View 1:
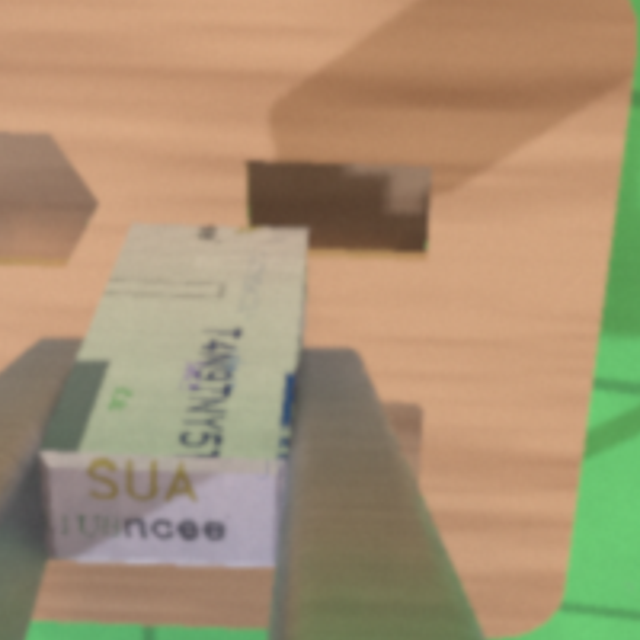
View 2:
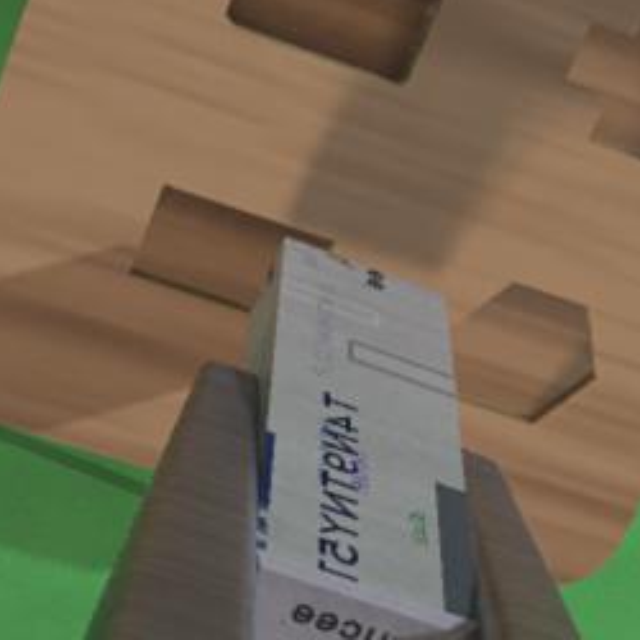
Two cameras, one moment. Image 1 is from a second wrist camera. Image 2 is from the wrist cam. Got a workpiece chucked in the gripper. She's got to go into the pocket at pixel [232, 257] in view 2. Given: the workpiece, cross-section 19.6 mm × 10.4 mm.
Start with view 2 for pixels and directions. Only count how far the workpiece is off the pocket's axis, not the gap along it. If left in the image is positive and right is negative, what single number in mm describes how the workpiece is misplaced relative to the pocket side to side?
-13.2 mm
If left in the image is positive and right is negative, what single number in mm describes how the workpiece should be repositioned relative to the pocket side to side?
+13.2 mm
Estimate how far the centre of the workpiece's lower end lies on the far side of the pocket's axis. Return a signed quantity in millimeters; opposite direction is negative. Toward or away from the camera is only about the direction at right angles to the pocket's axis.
2.2
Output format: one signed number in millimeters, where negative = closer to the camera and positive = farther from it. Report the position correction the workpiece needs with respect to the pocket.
-2.2
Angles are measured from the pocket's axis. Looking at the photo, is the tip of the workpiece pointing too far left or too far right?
It's pointing too far right.
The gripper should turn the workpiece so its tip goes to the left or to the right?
So the tip goes to the left.
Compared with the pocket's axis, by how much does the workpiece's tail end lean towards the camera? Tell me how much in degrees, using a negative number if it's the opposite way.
-4
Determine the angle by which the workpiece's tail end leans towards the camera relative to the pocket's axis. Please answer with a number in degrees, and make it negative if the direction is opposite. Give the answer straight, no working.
-4
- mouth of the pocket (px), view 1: (338, 211)
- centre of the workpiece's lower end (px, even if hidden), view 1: (221, 266)
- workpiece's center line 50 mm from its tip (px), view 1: (166, 502)
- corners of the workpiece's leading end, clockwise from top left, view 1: (141, 227), (300, 233), (298, 303), (143, 298)
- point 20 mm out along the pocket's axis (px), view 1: (328, 296)
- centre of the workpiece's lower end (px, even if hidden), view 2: (347, 298)
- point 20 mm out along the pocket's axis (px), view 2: (229, 340)
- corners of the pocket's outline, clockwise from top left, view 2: (163, 183), (335, 241), (298, 329), (128, 274)
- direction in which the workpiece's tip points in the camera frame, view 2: [0.00, -0.36, 0.93]
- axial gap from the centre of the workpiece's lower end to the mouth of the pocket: 8.1 mm
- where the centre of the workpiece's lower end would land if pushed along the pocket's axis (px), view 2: (343, 267)
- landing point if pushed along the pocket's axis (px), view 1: (229, 233)
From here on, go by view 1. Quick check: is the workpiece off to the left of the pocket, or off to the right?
It's off to the left.
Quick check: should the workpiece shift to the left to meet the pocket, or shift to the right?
It should shift to the right.
